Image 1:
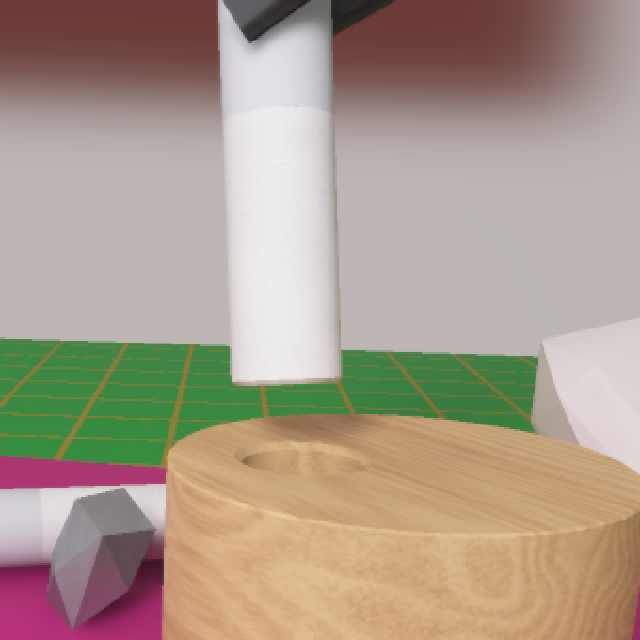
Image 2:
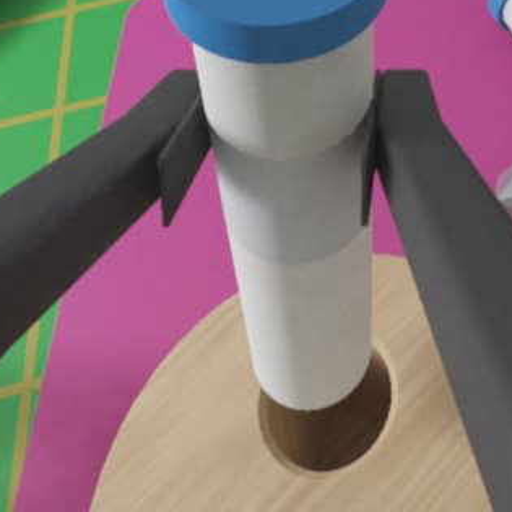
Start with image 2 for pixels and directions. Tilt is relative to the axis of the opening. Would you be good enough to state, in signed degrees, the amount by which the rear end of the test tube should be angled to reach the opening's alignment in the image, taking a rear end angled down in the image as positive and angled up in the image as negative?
+6.2°

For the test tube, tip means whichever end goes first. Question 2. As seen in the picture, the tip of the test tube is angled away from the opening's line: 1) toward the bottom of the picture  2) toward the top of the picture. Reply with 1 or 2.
1

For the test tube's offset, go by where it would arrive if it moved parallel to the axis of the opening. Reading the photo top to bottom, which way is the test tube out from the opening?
Toward the top

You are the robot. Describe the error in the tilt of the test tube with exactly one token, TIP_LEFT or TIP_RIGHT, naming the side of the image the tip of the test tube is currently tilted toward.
TIP_LEFT
